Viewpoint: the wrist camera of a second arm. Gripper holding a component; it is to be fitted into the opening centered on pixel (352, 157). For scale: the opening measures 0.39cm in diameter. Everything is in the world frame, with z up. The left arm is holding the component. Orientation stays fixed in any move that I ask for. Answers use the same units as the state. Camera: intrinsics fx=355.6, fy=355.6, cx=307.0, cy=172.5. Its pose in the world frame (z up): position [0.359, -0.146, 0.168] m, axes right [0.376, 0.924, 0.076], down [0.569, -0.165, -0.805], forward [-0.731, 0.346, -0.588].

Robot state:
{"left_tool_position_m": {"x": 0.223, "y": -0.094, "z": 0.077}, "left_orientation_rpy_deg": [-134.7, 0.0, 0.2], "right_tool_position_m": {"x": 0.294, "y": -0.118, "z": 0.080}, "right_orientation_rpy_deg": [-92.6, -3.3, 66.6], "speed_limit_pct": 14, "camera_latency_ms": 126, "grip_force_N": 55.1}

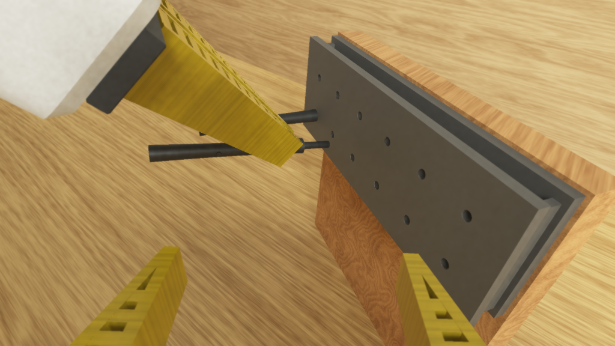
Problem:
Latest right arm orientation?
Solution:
[-92.6, -3.3, 66.6]
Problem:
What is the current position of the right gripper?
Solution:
{"x": 0.294, "y": -0.118, "z": 0.080}
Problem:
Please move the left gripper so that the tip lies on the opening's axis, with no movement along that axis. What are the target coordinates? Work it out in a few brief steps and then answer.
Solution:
Now at {"x": 0.223, "y": -0.094, "z": 0.077}
Move by {"x": 0.007, "y": 0.000, "z": -0.005}
x: 0.223 + 0.007 = 0.230
y: -0.094 + 0.000 = -0.094
z: 0.077 - 0.005 = 0.072
So: {"x": 0.230, "y": -0.094, "z": 0.072}
